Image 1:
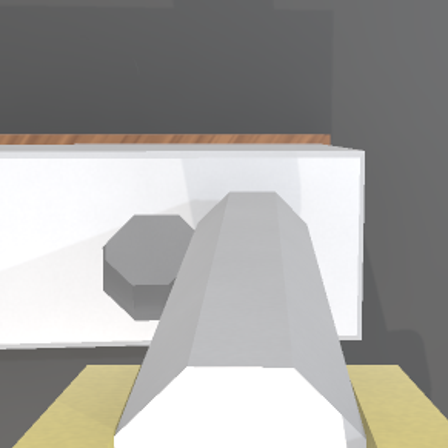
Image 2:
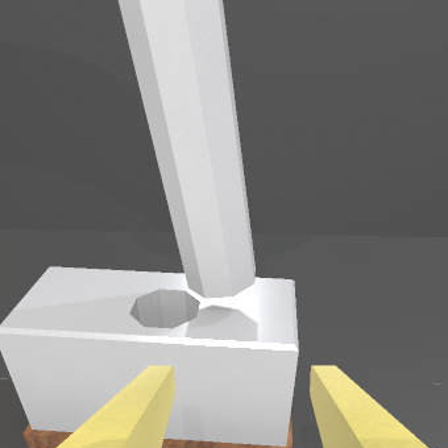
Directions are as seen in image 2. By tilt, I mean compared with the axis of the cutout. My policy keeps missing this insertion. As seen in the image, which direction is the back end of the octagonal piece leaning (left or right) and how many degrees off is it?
Left, 9 degrees

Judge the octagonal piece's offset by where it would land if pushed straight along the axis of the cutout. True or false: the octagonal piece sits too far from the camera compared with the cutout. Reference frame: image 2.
True

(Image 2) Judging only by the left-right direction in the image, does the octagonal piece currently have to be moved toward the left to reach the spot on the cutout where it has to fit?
Yes

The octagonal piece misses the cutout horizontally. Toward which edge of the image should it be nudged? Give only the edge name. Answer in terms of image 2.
left

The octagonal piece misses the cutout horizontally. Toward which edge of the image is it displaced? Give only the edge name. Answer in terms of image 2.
right
